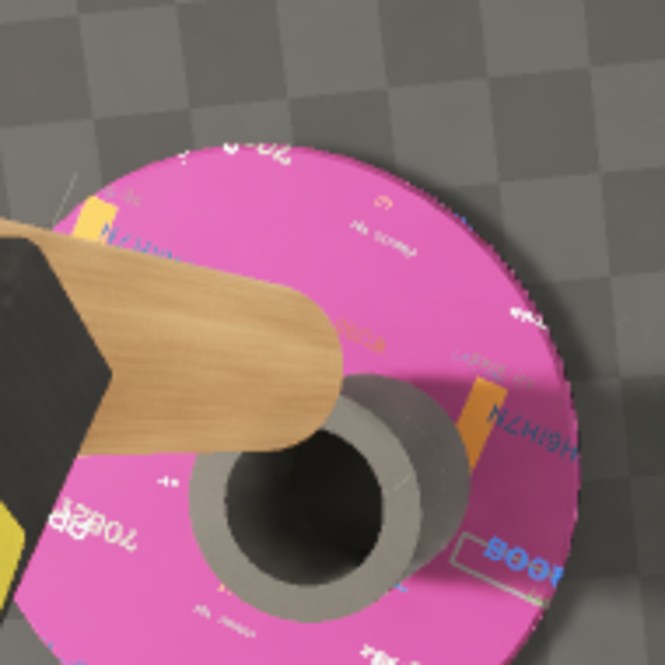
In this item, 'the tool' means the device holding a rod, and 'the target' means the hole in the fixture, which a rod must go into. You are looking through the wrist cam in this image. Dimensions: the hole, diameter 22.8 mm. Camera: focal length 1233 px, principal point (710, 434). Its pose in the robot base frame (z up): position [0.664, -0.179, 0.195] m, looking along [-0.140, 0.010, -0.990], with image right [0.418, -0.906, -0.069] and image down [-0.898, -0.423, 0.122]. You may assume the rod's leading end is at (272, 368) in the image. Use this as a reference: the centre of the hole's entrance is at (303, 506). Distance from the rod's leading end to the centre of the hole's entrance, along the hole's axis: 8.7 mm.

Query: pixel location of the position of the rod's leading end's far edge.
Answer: (212, 387)

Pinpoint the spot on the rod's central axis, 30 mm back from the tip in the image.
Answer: (130, 353)

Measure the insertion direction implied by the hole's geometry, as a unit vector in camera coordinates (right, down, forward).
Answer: [0.07, -0.12, 0.99]

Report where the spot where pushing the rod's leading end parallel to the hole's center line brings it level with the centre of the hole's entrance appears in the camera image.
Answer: (299, 363)

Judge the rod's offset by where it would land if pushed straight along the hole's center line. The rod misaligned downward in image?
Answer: No

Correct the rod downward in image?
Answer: Yes

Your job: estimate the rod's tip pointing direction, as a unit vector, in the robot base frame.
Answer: [-0.07, -0.13, -0.99]

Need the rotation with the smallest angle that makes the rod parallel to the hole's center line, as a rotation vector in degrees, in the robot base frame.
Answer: [7, -4, 0]

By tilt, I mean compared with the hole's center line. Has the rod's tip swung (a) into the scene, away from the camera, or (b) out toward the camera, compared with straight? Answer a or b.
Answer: b

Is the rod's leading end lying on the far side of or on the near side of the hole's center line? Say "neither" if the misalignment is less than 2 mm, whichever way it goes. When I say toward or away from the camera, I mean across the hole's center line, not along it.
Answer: Near side

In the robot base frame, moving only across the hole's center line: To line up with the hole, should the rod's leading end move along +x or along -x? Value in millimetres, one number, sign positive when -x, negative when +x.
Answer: +18.2

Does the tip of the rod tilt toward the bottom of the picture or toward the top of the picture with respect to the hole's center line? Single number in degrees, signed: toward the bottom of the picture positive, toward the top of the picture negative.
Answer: +8
